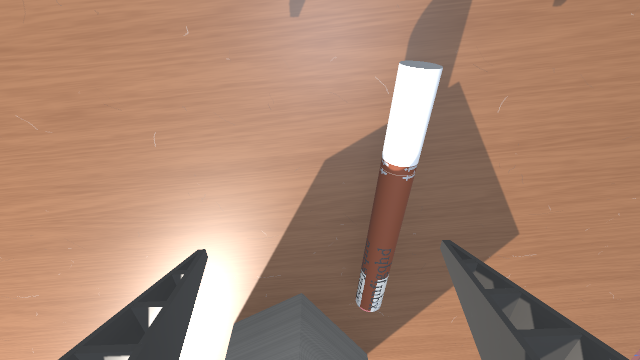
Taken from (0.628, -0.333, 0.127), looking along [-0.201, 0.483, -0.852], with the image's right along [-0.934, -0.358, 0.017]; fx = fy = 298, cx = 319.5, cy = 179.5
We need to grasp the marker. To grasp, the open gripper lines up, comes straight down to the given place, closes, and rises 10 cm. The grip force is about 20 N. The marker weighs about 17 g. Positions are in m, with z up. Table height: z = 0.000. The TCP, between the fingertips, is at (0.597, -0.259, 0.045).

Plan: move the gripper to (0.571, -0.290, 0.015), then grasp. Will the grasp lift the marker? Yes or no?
No
